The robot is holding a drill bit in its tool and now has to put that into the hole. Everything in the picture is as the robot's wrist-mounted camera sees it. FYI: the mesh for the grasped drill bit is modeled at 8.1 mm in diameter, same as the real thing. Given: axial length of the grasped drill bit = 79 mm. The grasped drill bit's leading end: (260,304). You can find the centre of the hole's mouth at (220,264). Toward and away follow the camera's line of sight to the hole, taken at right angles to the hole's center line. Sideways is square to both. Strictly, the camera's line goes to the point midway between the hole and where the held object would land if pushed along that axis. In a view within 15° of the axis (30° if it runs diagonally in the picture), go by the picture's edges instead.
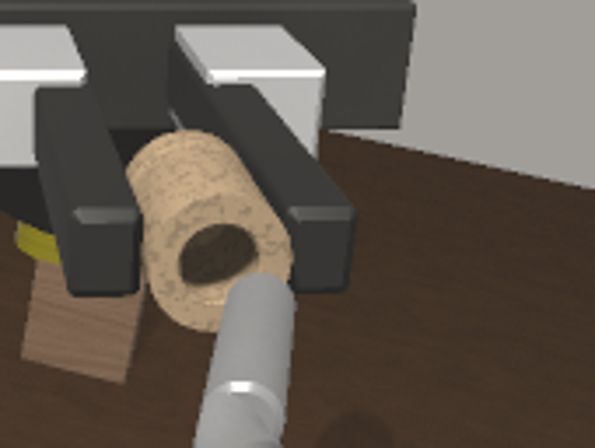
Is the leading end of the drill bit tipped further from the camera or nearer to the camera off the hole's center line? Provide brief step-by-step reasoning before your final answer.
Leading end at (260,304)
30 mm back along its center line: (244,401)
If it were straight, that would be at (322,417)
The difference has a component of 45.4 px nearer to the camera
At about 8.76 px/mm, that's 45.4 / 8.76 = 5.2 mm
Its tail end leans asin(5.2 / 30) = 10° that way, so its leading end points further from the camera
Answer: further
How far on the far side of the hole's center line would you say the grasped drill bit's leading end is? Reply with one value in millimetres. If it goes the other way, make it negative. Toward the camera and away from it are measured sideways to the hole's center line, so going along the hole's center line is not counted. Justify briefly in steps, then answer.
Leading end at (260,304), hole at (220,264)
Gap along the axis ≈ 10.0 mm
Pushed straight in, it lands at (243,273)
Its miss has a component of 19.0 px further from the camera
Scale that way ≈ 7.45 px/mm
Offset = 19.0 / 7.45 = 2.6 mm
Answer: 2.6
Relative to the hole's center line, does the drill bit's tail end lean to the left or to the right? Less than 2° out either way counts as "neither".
left
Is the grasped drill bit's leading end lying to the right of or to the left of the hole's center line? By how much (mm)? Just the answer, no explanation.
right, 2.0 mm
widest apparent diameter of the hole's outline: 82 px
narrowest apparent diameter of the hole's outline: 73 px
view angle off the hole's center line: 23°
